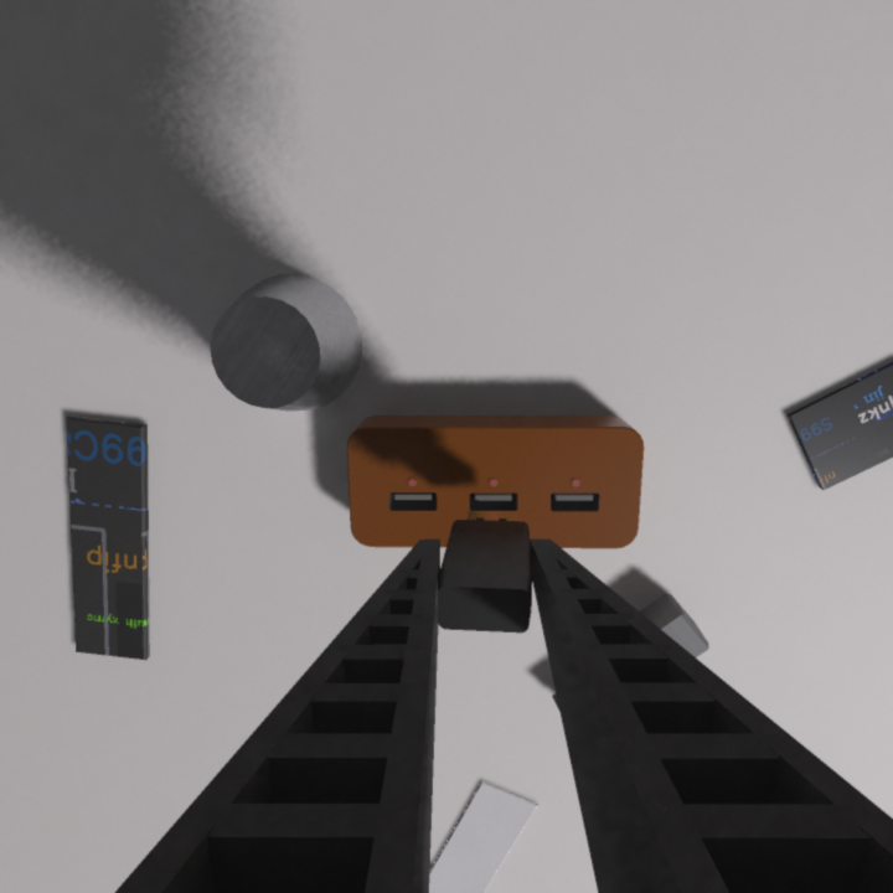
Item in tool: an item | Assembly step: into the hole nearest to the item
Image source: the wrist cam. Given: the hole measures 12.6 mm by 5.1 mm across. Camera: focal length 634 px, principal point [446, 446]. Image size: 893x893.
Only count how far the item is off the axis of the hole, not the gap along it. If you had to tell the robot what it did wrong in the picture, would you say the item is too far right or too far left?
I'd say it's too far left.

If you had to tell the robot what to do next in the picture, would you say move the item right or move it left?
I'd say move it right.

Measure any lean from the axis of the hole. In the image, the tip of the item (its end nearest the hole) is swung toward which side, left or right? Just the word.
right

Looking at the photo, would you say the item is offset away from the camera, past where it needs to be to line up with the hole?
Yes

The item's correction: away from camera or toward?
Toward the camera.
